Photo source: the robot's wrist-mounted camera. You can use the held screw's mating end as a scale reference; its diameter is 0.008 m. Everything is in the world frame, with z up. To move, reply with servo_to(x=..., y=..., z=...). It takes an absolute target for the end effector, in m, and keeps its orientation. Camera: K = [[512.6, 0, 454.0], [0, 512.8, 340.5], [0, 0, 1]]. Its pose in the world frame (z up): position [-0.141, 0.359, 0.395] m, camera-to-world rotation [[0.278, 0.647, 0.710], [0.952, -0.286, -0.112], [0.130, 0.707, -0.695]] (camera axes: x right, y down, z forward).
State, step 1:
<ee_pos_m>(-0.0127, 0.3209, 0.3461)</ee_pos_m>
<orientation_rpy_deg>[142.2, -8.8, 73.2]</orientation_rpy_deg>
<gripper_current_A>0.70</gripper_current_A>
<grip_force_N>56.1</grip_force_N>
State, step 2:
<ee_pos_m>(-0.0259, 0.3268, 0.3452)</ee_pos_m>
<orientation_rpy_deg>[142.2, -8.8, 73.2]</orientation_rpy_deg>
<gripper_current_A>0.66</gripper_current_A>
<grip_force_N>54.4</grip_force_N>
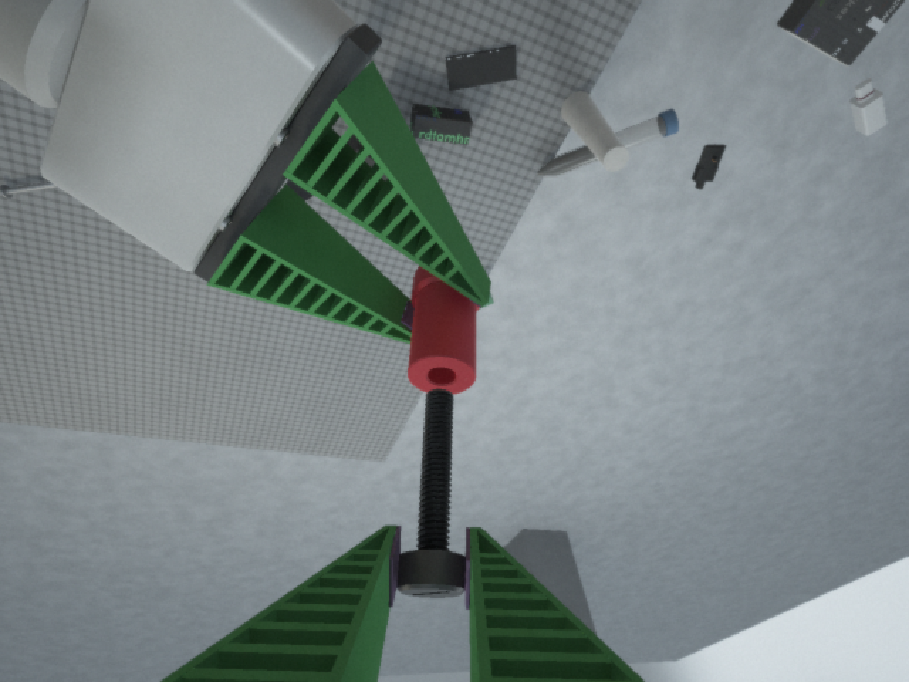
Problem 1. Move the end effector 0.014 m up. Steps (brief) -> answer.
Now at (-0.0259, 0.3268, 0.3452)
Move by (0.0000, 0.0000, 0.0140)
x: -0.0259 + 0.0000 = -0.0259
y: 0.3268 + 0.0000 = 0.3268
z: 0.3452 + 0.0140 = 0.3592
Answer: servo_to(x=-0.0259, y=0.3268, z=0.3592)

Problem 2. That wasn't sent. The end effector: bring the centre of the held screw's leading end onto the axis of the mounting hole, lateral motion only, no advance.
servo_to(x=-0.0204, y=0.3252, z=0.3447)
